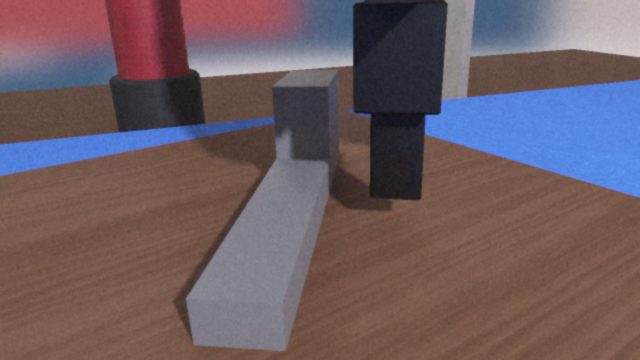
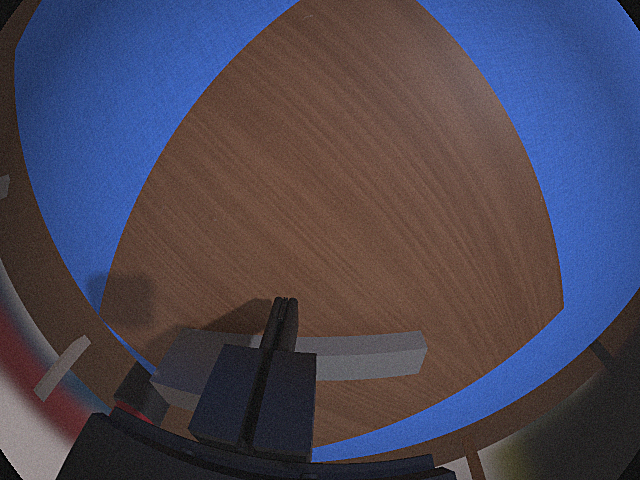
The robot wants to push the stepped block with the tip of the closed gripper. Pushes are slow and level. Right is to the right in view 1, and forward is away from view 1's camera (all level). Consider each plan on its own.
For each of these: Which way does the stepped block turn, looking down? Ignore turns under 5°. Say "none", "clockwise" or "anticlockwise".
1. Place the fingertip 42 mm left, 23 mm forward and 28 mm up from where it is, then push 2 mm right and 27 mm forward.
none
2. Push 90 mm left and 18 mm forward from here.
clockwise
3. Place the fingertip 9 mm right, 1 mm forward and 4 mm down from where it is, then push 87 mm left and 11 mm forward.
clockwise
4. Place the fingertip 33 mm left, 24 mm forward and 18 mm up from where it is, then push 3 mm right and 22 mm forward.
none
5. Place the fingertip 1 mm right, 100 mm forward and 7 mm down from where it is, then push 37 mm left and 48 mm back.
anticlockwise
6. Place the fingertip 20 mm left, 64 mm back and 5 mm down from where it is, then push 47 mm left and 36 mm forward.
clockwise
